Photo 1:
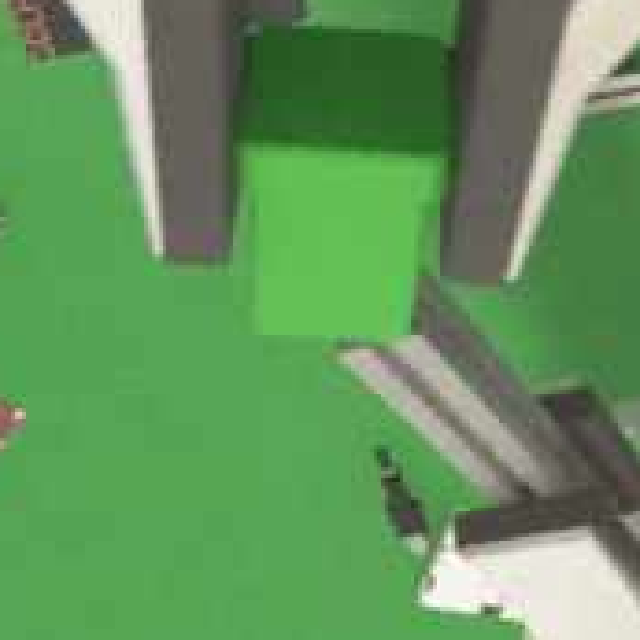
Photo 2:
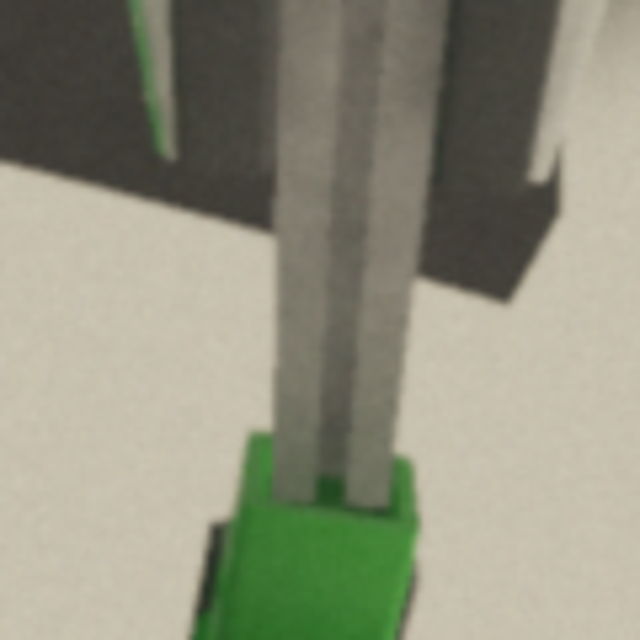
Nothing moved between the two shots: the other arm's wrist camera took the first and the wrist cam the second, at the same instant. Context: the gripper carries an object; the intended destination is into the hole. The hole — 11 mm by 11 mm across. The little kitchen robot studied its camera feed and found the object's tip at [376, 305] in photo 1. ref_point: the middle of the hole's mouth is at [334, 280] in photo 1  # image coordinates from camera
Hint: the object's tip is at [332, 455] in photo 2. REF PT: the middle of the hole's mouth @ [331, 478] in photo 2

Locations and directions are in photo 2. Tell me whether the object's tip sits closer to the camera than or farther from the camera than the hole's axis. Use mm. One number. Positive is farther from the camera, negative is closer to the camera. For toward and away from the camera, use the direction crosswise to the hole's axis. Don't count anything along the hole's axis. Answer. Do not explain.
-5
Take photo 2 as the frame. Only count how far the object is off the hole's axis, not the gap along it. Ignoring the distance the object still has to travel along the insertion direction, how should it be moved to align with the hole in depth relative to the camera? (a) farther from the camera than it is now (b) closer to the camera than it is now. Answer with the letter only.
a
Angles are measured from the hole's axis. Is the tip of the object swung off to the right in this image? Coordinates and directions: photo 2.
Yes.
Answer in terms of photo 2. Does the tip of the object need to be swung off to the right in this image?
No.
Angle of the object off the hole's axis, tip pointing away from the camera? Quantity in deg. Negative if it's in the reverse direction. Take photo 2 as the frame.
32
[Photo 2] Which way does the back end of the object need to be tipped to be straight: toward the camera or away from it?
The back end needs to be tipped away from the camera.
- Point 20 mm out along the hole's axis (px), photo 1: [326, 392]
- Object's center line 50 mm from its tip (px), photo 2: [361, 32]
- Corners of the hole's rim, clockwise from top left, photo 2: [273, 442], [388, 462], [393, 516], [270, 495]
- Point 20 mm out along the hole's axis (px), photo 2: [378, 275]
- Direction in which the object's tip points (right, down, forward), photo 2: [-0.05, 0.42, 0.90]
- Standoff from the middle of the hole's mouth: 5 mm
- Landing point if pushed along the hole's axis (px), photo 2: [322, 500]
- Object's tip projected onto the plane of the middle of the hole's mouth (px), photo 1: [379, 277]
